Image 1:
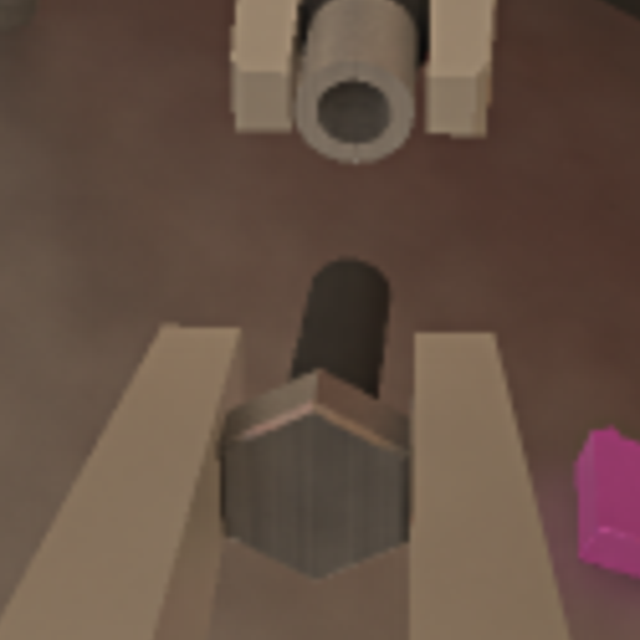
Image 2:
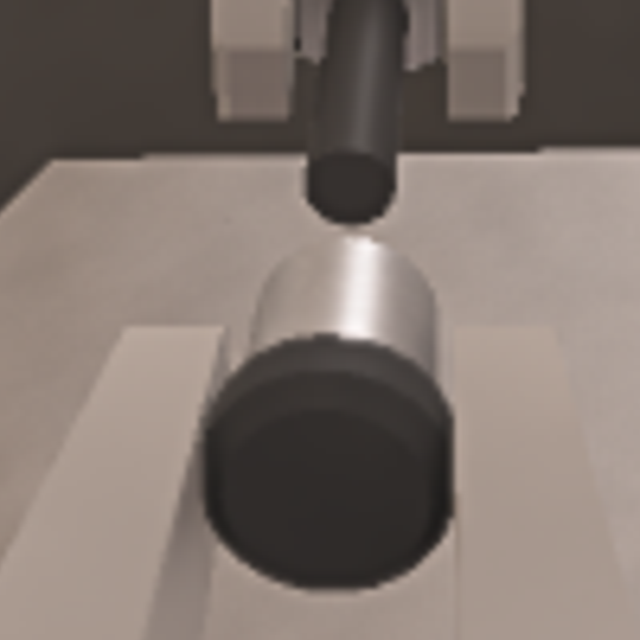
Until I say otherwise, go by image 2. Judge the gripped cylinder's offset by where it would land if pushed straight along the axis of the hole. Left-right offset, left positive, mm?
1.2 mm

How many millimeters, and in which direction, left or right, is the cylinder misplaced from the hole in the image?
1.2 mm, left

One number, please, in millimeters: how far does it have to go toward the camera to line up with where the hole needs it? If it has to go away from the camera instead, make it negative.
+2.4 mm

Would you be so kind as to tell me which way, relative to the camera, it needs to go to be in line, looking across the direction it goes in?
Toward the camera

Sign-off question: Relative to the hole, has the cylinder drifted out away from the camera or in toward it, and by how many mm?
Out away from the camera, 2.4 mm

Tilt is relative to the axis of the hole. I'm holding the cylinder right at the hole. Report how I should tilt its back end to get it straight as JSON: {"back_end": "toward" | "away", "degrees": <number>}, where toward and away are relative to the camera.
{"back_end": "away", "degrees": 12}

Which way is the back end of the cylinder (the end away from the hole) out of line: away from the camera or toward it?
Toward it

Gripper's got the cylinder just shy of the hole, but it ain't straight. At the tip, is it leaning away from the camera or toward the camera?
Away
